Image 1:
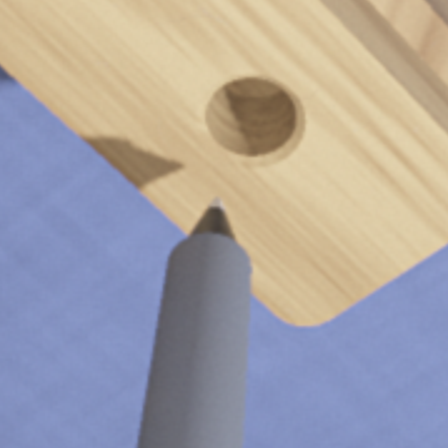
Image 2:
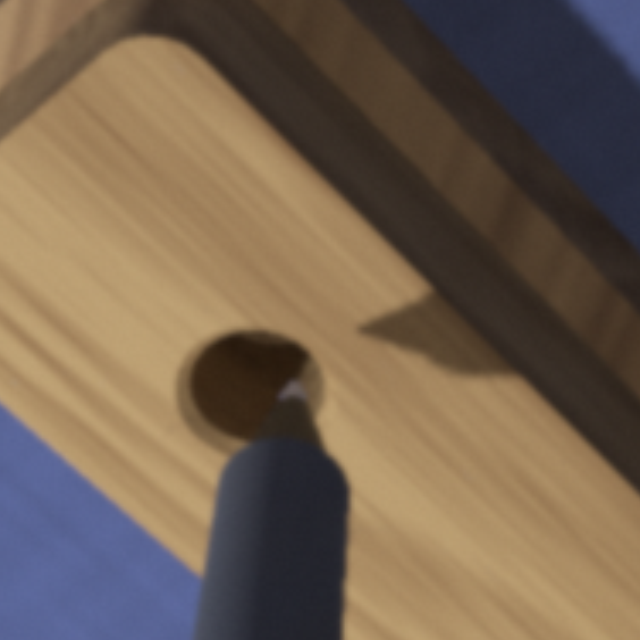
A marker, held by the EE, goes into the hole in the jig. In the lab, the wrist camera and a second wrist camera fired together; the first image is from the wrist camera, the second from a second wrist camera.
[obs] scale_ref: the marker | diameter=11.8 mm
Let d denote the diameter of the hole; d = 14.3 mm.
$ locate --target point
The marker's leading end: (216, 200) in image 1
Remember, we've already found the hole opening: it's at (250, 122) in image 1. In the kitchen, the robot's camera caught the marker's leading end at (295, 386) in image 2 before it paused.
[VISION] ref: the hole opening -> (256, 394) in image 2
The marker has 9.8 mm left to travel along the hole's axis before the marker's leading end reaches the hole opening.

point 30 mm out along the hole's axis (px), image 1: (243, 239)
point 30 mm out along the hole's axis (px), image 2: (227, 592)
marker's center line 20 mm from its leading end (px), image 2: (280, 519)
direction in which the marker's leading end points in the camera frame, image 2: [0.06, -0.44, 0.90]
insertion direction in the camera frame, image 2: [0.07, -0.44, 0.90]
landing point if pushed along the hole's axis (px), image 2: (301, 330)
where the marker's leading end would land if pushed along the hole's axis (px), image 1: (220, 164)
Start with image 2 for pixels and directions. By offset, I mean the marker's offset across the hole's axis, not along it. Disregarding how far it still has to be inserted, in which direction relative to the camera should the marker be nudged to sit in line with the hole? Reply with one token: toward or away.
away
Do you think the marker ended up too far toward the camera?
Yes
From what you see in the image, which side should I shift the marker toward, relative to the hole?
The left
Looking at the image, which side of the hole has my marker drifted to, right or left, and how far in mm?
Right, 4 mm
